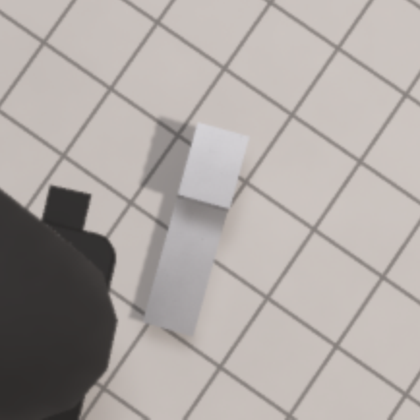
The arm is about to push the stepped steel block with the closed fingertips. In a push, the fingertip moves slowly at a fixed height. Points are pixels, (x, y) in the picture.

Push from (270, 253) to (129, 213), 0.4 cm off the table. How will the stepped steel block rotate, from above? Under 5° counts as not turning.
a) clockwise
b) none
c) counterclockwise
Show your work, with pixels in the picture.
In the picture, it goes mostly left.
The center of mass is at (201, 207).
The push's line passes below the center of mass.
Pushing left, below the center of mass, turns it clockwise.
Answer: a
